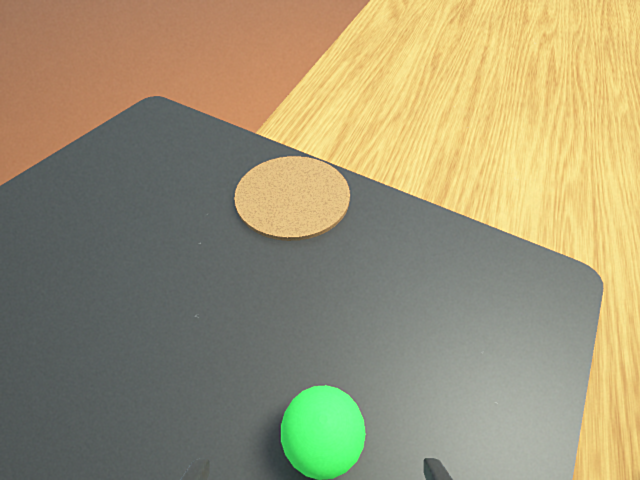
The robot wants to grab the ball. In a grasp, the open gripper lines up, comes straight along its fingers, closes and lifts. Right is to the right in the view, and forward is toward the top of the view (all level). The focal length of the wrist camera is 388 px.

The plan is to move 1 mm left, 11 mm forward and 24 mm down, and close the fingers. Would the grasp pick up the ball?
No
